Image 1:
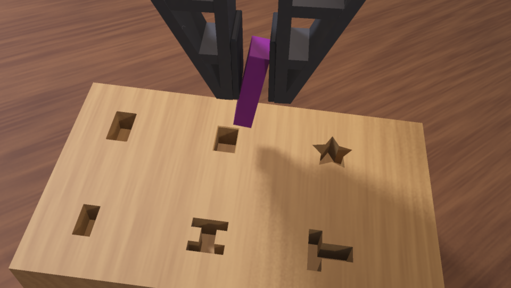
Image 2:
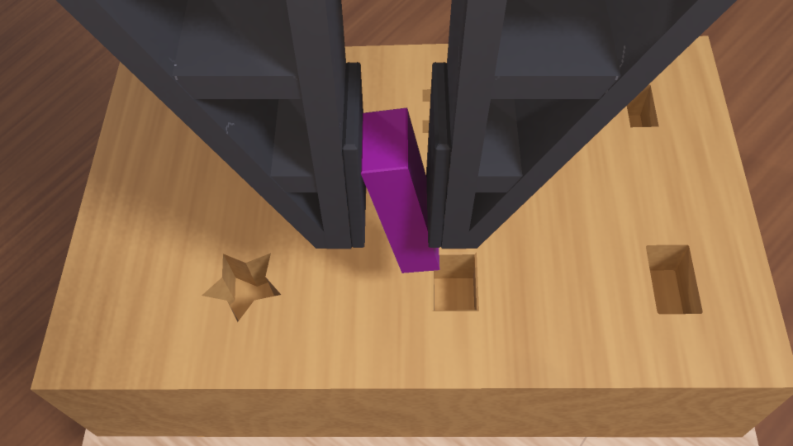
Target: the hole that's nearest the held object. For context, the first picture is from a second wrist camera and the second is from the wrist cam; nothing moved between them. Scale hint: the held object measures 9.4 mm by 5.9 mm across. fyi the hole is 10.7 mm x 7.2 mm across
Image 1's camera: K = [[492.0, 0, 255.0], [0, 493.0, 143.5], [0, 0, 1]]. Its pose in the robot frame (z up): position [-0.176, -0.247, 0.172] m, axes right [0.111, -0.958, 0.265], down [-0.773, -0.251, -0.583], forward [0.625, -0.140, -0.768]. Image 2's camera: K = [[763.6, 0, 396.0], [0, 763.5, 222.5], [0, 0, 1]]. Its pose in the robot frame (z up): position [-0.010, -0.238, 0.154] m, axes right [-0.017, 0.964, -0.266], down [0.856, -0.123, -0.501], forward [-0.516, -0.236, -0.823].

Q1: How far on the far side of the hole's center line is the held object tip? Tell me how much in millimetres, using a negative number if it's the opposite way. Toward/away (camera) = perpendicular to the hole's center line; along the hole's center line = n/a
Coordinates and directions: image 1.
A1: 0

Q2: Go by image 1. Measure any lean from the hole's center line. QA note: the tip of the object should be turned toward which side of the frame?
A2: Right

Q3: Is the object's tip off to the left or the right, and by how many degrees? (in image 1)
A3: The left, 7°

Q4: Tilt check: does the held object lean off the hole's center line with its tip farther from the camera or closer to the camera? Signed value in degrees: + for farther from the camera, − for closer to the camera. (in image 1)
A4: -1

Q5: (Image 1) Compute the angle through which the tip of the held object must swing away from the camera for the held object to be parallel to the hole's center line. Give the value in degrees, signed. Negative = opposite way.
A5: 1

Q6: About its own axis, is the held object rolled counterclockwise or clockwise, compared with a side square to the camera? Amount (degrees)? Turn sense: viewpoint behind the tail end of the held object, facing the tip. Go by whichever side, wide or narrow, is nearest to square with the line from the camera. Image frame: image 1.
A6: 4 degrees counterclockwise

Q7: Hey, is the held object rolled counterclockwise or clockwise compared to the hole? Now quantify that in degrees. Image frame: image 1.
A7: 1 degree counterclockwise
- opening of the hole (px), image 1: (226,139)
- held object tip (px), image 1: (243,116)
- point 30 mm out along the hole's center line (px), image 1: (227,75)
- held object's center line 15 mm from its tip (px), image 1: (251,83)
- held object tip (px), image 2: (420,245)
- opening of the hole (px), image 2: (454,281)
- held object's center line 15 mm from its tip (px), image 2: (403,196)
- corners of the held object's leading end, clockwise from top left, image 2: (401,221), (438,218), (439,270), (402,273)
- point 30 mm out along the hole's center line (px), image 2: (456,183)
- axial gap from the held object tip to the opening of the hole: 13 mm
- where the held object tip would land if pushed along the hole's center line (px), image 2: (422,282)
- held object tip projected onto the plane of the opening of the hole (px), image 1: (242,140)
